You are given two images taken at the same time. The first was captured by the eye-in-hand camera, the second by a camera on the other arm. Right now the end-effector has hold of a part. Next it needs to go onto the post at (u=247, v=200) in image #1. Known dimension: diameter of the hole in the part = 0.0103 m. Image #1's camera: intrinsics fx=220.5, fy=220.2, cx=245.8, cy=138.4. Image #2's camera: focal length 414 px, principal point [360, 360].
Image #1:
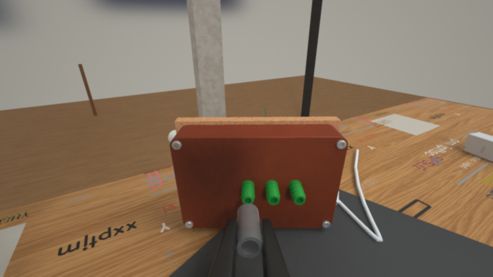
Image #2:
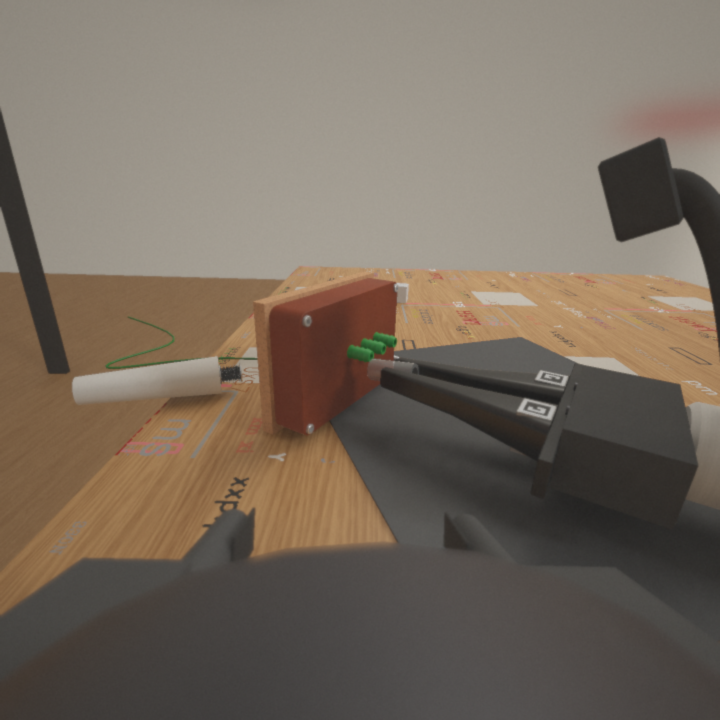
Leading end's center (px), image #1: [247, 212]
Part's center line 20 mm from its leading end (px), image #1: [248, 232]
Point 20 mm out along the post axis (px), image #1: [247, 222]
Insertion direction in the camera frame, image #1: [0.01, -0.42, 0.91]
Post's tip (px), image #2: [371, 356]
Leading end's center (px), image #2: [372, 369]
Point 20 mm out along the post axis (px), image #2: [396, 363]
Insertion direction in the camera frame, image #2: [-0.85, -0.22, 0.49]
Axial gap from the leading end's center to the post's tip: 1.0 mm
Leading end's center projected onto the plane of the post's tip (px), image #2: [370, 369]
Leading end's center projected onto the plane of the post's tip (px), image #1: [247, 211]

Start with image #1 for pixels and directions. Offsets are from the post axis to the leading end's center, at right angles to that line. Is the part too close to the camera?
No.

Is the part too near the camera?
No

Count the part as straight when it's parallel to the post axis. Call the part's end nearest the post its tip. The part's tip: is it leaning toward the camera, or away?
away

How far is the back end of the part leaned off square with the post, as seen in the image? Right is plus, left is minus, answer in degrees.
2°

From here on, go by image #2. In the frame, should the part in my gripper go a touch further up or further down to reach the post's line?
up
